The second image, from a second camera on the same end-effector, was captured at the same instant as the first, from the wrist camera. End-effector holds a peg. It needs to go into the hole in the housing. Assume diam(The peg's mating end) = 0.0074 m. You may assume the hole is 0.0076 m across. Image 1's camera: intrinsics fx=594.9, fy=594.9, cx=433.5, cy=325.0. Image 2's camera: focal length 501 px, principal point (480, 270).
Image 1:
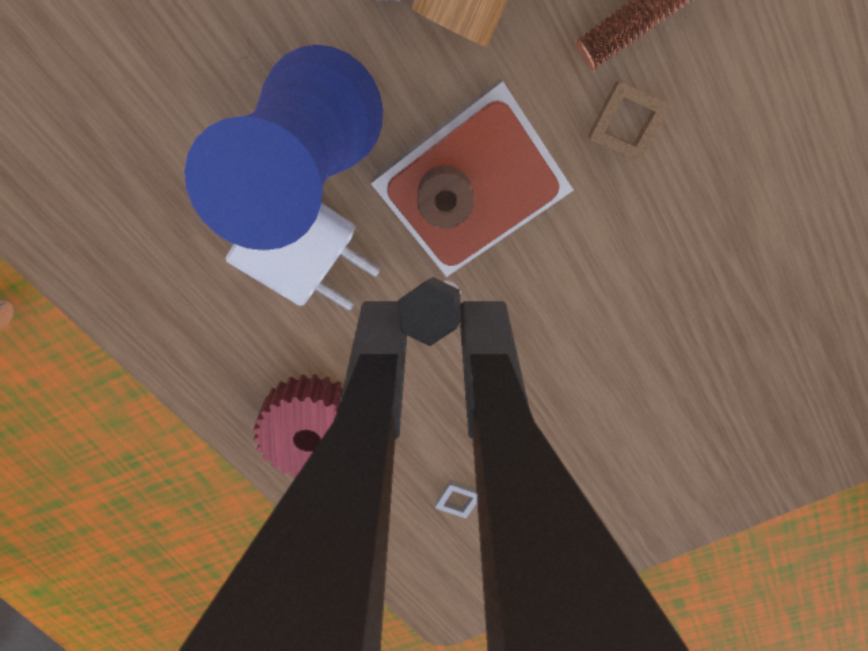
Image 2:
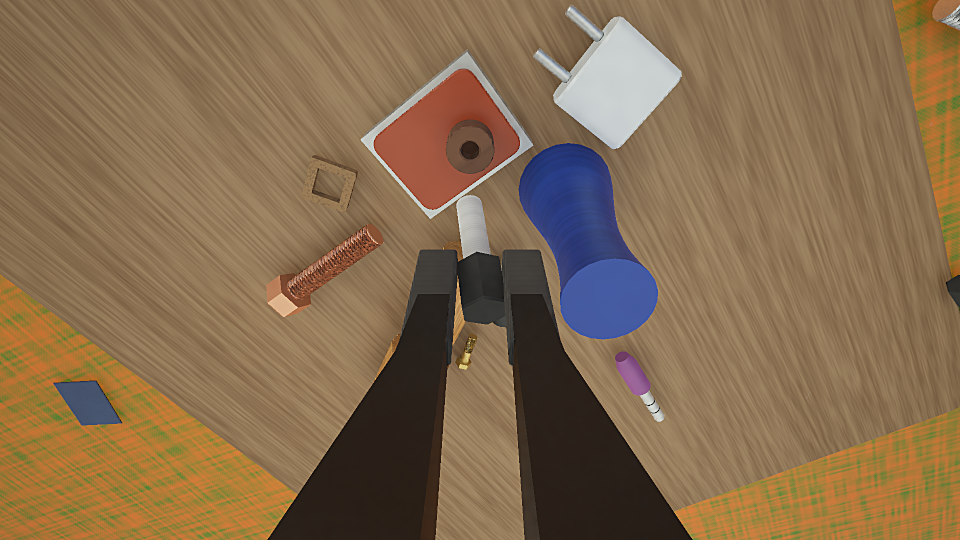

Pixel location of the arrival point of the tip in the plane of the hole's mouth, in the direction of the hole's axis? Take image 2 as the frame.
(472, 140)

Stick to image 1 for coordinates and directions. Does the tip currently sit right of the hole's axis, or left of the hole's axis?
left

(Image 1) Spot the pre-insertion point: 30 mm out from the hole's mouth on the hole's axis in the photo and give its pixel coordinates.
(447, 232)

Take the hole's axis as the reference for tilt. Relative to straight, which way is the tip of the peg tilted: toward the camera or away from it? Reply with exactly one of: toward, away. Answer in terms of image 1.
away

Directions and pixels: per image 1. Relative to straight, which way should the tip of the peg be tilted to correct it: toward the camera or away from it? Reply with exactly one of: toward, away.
toward

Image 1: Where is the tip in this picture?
(446, 295)

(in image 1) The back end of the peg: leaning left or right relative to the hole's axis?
left

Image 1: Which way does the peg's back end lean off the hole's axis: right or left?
left

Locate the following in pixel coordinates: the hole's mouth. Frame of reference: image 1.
(445, 201)

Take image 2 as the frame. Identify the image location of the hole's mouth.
(470, 150)

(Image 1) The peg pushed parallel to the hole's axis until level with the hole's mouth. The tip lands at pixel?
(443, 213)

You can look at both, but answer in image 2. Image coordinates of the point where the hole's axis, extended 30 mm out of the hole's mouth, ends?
(468, 177)

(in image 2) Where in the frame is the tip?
(469, 204)

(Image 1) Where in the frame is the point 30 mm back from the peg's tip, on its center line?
(431, 309)

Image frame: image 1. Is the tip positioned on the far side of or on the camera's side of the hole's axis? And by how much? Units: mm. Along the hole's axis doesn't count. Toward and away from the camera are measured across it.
far side, 4.0 mm

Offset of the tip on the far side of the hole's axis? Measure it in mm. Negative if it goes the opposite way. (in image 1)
4.0

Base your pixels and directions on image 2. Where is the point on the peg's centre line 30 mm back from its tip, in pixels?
(481, 287)
